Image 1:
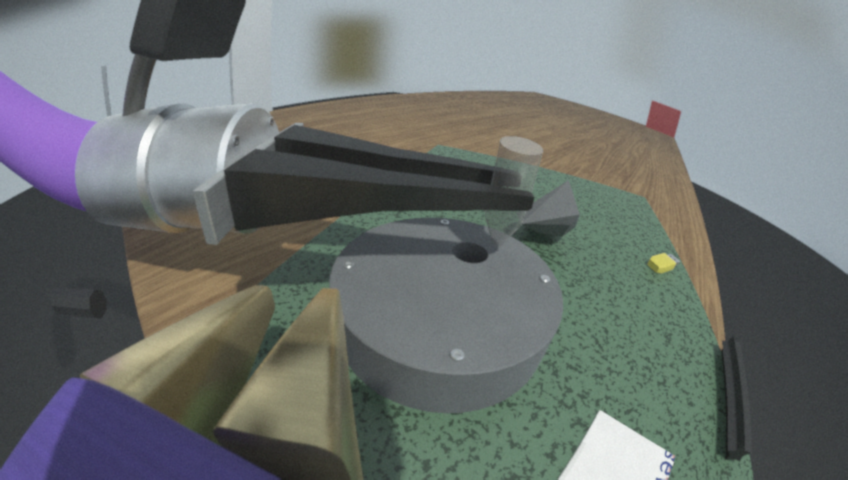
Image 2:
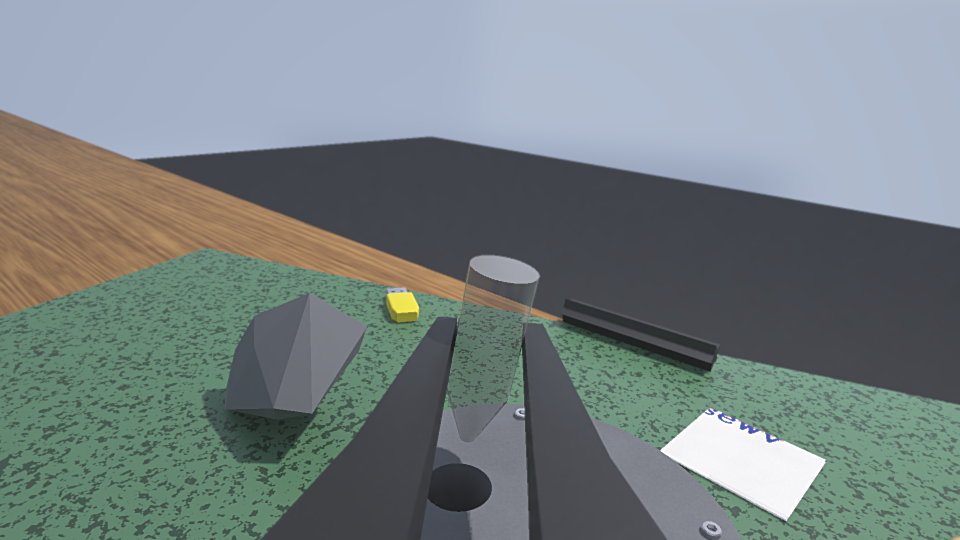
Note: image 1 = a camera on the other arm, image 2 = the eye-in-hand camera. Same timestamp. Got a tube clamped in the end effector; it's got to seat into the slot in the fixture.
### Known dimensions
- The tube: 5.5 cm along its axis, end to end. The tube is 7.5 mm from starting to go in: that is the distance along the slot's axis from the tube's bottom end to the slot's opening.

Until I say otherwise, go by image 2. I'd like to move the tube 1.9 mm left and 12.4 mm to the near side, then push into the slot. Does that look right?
No. Swing the tube's upper end 8° left, pivoting on its bottom. Then make that move, and slide it straight in.
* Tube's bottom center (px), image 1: (496, 244)
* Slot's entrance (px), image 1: (470, 252)
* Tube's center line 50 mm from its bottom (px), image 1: (519, 155)
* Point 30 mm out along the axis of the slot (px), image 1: (480, 200)
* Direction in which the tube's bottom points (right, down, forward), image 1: [-0.07, 0.76, 0.64]
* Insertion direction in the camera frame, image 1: [-0.08, 0.84, 0.54]
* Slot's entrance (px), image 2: (458, 486)
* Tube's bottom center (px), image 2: (467, 437)
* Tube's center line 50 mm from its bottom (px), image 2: (500, 285)
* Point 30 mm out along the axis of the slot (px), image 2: (462, 394)
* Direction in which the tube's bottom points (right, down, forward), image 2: [-0.19, 0.92, 0.35]
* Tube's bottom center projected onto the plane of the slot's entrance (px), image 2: (465, 457)
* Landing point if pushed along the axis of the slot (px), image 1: (493, 255)
